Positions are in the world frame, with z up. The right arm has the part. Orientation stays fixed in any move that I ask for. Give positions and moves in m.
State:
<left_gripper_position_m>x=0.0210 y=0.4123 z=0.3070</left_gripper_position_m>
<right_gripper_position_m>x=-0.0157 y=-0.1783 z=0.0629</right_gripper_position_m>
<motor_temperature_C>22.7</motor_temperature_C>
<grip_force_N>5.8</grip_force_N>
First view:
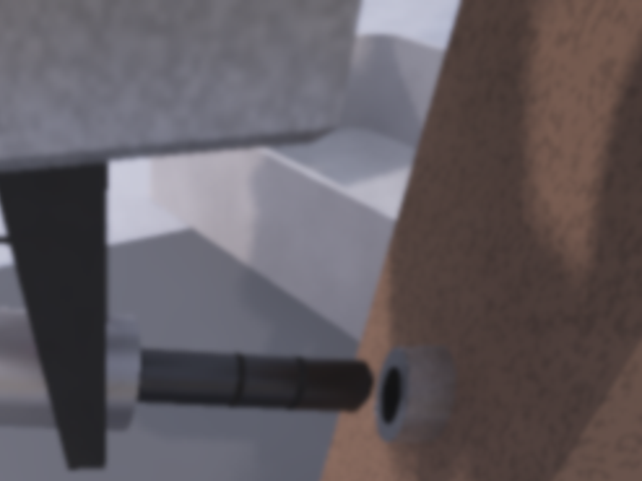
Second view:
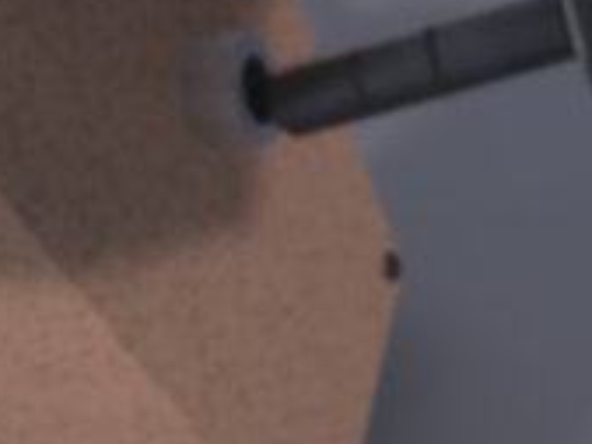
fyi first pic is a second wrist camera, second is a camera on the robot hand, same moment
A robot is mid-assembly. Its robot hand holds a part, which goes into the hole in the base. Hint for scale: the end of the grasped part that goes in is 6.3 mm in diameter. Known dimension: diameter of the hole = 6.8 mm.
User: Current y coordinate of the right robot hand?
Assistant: -0.1783 m
